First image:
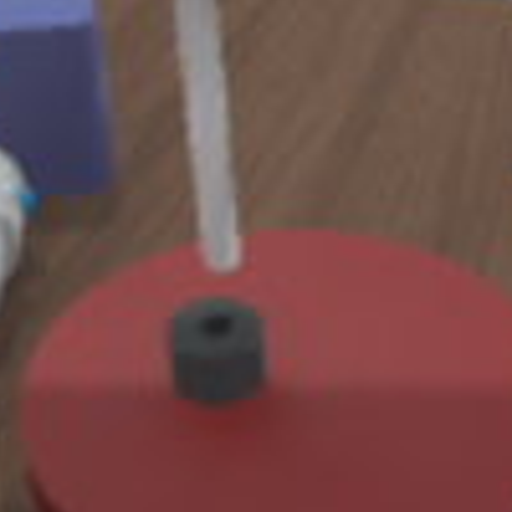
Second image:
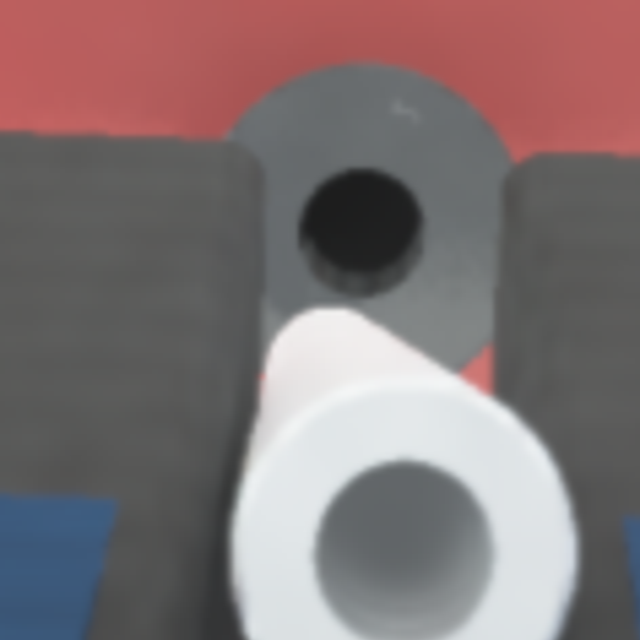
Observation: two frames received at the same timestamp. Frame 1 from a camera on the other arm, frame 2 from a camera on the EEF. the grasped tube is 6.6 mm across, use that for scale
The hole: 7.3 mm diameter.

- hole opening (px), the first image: (214, 325)
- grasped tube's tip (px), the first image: (221, 260)
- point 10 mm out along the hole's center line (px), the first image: (212, 282)
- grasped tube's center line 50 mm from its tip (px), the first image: (196, 16)
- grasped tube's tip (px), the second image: (329, 373)
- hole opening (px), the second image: (362, 232)
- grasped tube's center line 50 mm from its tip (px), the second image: (354, 433)
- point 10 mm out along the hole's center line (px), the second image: (361, 242)
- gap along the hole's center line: 10.4 mm
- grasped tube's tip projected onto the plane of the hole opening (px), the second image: (332, 353)
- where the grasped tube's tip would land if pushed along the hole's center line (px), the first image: (224, 304)
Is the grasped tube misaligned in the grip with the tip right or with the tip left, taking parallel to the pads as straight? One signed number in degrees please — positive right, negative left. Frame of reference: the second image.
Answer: -2
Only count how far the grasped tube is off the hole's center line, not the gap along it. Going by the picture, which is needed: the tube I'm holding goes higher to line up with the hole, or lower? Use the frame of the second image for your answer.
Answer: higher
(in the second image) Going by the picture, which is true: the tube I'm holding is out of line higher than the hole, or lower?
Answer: lower
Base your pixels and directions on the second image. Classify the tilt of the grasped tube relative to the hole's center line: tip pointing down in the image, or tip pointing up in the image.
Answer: down
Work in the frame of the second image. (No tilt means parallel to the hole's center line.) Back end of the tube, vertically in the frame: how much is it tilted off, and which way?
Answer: 4°, up
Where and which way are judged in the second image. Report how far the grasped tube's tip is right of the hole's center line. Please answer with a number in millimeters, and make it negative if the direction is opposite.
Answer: -1.6
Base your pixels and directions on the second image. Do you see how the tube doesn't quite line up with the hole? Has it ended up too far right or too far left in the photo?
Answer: It's ended up too far left.
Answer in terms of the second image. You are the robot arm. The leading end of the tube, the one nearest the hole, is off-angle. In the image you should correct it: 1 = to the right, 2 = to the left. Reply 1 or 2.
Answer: 1
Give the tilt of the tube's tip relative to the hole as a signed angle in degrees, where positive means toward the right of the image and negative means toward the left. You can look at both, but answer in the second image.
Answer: -2°
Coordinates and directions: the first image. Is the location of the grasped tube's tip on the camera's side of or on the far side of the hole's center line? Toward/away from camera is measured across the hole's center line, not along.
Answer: far side
